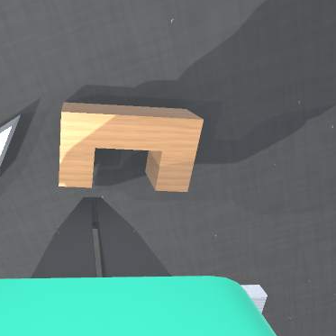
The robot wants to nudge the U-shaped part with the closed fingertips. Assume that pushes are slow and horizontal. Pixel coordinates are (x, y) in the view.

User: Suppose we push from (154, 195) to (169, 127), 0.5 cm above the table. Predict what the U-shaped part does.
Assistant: It slides, and turns counterclockwise by about 35° (seen from above).
